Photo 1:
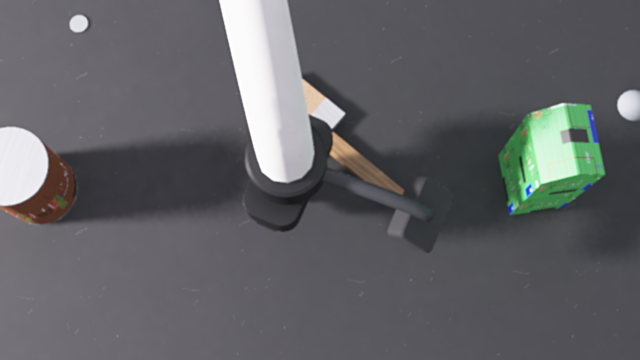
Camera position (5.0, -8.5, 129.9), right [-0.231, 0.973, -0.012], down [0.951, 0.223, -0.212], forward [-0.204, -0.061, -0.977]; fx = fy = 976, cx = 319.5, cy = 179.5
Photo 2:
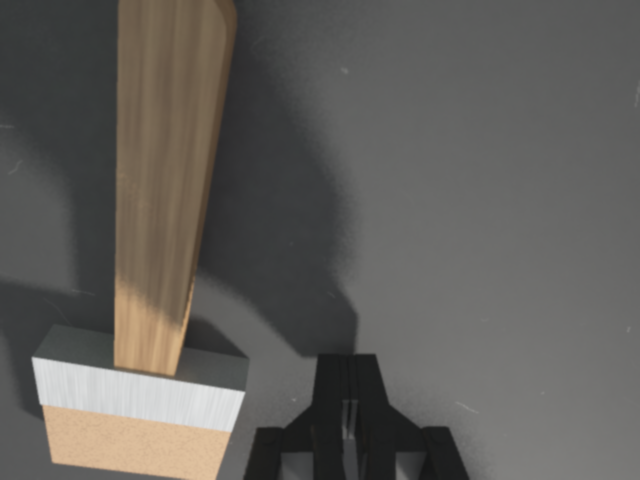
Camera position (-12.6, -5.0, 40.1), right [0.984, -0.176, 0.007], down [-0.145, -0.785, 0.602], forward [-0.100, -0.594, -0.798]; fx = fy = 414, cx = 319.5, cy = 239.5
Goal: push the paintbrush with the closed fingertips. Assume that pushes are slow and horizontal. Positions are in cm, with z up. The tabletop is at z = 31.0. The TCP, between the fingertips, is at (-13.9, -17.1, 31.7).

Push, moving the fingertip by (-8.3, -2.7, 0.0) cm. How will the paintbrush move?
It slides, and turns clockwise by about 20° (seen from above).

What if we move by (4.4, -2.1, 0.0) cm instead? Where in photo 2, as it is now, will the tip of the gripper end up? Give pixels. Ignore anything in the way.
(475, 395)
